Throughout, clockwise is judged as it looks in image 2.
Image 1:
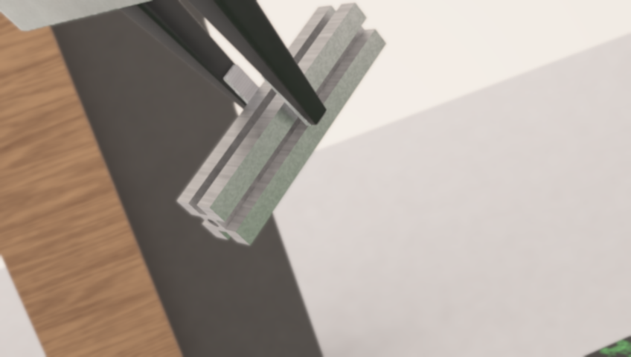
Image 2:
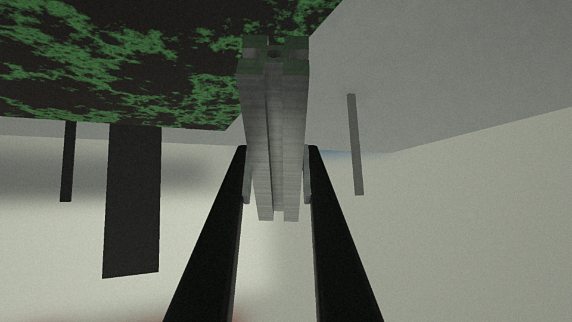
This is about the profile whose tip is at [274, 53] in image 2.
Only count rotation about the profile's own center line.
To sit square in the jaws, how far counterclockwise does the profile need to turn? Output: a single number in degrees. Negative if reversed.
2.1
